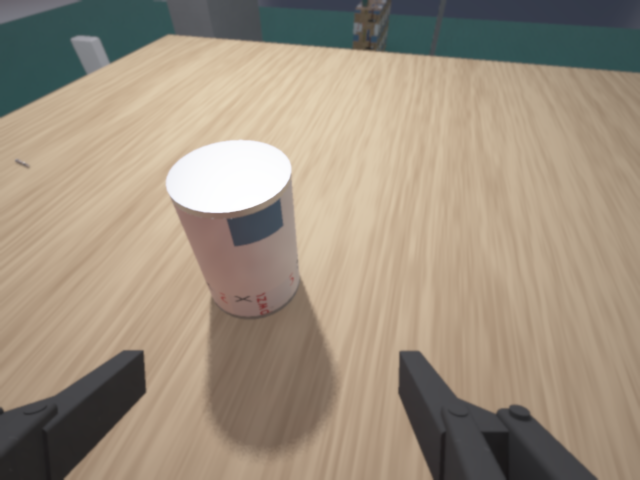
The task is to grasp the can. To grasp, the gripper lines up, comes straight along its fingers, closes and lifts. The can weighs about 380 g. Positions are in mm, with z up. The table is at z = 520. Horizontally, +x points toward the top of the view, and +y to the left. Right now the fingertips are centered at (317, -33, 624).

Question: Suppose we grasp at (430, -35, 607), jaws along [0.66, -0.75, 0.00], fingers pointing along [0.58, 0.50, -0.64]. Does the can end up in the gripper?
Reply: No.
